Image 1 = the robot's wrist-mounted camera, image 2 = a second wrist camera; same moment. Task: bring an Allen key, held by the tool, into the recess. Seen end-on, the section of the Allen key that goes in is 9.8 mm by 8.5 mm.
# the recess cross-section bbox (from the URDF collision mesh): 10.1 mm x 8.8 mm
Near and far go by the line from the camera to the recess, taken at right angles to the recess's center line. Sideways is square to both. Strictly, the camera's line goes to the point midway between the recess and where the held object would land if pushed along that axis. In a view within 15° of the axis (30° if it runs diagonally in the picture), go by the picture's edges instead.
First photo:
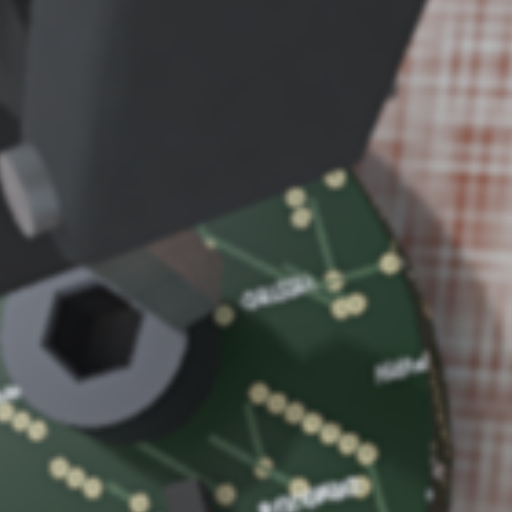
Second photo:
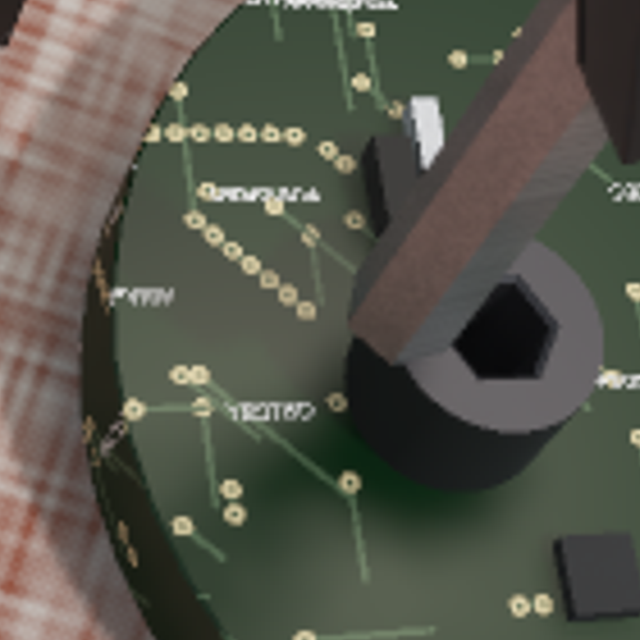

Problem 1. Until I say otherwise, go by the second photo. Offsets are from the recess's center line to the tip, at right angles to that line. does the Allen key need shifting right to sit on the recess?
yes
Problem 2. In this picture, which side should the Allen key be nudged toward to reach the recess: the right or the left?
It should be nudged toward the right.
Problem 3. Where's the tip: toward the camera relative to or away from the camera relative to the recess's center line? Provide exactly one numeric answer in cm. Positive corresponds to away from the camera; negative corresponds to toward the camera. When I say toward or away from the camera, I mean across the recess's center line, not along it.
-0.8
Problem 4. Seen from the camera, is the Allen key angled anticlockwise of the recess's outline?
Yes
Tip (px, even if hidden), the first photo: (180, 282)
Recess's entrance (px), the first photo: (92, 328)
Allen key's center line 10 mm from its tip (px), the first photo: (151, 259)
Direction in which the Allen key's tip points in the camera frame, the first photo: [0.33, 0.27, 0.90]
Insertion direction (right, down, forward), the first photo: [0.33, 0.27, 0.90]
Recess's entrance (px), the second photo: (499, 326)
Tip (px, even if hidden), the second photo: (397, 316)
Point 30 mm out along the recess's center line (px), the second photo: (636, 153)
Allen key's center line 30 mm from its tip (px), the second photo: (528, 134)
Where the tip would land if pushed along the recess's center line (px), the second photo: (383, 336)
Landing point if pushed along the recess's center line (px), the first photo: (191, 290)
